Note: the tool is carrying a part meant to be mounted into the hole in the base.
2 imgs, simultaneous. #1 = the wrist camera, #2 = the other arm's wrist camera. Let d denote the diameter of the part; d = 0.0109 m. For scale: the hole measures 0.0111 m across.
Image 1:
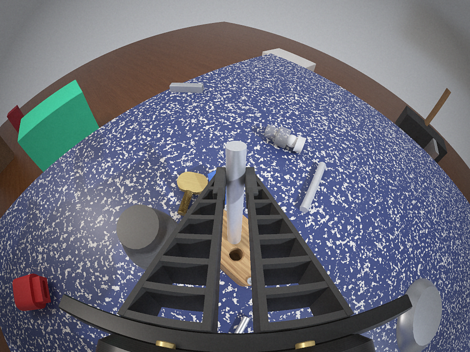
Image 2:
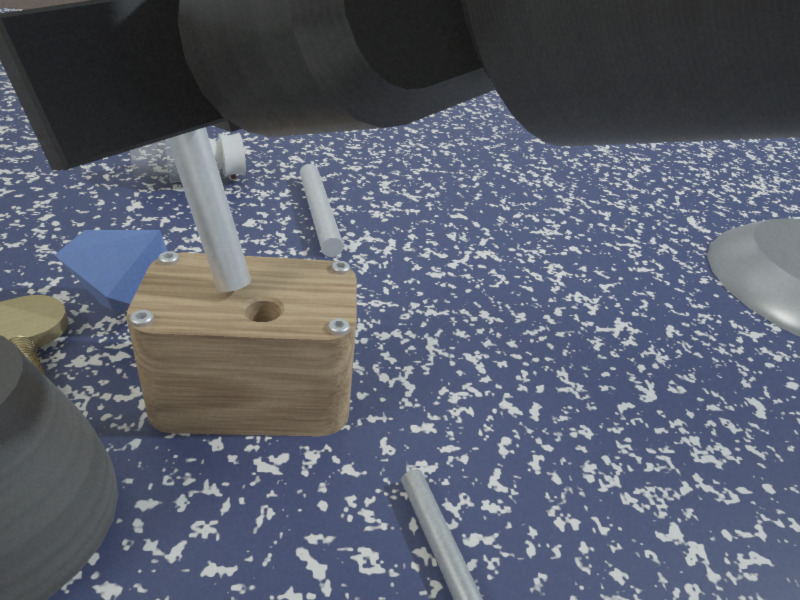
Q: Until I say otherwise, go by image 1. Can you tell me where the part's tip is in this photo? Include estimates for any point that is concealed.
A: [234, 238]

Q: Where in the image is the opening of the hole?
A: [236, 254]

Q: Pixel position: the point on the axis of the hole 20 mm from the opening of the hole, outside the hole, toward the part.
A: [238, 248]

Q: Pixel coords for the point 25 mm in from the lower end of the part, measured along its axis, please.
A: [234, 219]

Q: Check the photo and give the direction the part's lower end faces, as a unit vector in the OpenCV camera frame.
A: [-0.02, 0.78, 0.62]

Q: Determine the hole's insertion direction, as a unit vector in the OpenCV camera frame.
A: [-0.08, 0.56, 0.83]

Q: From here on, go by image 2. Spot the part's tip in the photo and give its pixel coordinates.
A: [234, 283]

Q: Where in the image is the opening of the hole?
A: [263, 308]

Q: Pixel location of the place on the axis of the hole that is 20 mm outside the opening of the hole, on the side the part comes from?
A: [260, 254]

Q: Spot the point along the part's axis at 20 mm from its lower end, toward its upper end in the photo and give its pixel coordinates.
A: [215, 224]

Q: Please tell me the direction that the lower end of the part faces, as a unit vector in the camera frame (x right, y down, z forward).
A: [0.15, 0.88, 0.45]

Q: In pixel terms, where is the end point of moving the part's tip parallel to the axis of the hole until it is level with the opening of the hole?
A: [234, 292]

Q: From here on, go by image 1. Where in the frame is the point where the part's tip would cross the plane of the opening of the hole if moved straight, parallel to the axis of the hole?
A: [233, 239]

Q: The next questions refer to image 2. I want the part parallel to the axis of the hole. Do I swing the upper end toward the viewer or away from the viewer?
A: Toward

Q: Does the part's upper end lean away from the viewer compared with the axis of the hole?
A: Yes

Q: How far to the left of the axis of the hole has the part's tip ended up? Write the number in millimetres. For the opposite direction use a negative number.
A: 8.4

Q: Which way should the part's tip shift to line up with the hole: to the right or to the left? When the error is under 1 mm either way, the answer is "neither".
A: Right

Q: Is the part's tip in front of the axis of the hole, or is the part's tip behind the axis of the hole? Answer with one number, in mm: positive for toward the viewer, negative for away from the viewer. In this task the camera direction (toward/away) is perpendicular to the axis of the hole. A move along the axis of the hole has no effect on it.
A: -9.1

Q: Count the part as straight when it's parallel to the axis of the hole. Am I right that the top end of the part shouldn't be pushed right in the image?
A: No

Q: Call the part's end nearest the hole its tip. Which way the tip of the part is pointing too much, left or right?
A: It points too much to the right.

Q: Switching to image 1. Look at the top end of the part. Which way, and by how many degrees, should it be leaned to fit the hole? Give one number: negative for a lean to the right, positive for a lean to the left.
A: -3°

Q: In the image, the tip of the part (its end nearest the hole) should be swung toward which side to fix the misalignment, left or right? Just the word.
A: left
